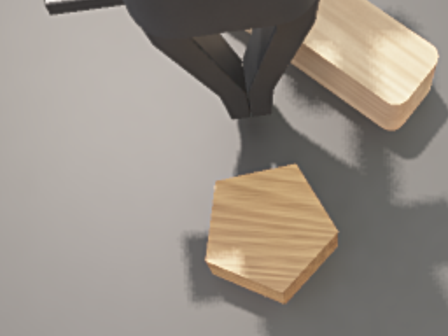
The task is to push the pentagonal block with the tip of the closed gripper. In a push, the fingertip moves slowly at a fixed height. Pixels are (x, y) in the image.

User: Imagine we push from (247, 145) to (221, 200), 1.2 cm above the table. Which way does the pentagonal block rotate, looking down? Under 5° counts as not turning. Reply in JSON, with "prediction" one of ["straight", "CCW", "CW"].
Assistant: {"prediction": "CCW"}
